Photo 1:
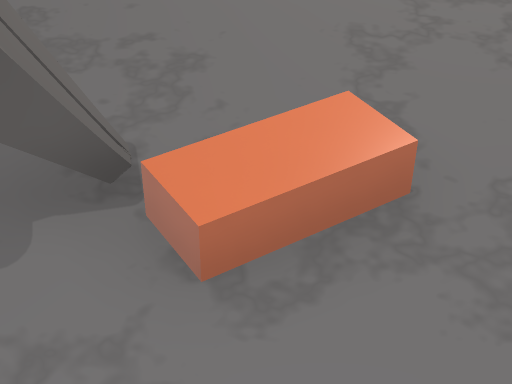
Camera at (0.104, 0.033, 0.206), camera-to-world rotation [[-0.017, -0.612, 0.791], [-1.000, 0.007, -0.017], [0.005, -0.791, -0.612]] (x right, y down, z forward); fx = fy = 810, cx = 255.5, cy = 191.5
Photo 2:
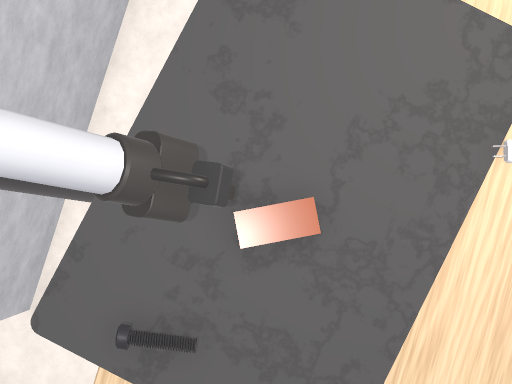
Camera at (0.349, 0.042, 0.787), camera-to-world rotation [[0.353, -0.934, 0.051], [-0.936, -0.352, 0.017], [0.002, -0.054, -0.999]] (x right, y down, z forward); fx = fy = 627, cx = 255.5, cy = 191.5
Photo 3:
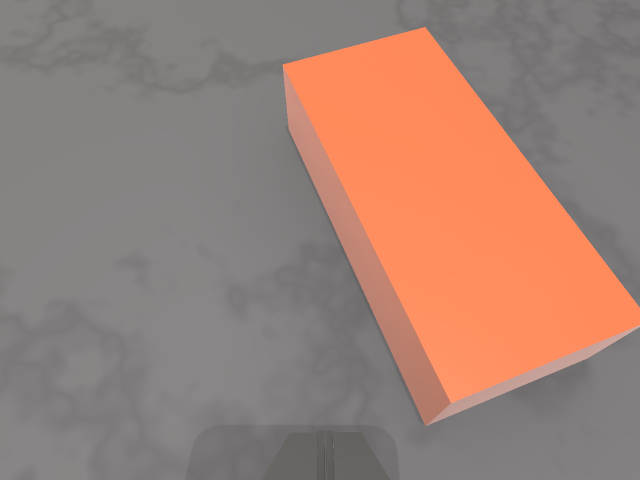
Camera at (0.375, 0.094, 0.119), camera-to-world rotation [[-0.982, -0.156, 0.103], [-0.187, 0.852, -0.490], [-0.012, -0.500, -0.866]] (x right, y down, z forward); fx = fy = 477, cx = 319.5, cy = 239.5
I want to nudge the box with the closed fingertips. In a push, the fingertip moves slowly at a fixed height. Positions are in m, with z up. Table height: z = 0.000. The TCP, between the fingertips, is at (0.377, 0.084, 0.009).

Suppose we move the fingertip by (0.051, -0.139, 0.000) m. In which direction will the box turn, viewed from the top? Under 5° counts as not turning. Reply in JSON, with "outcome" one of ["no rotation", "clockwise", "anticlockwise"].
{"outcome": "no rotation"}

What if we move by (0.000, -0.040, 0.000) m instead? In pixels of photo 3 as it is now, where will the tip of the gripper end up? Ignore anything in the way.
(353, 286)

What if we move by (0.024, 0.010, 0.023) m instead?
(173, 473)
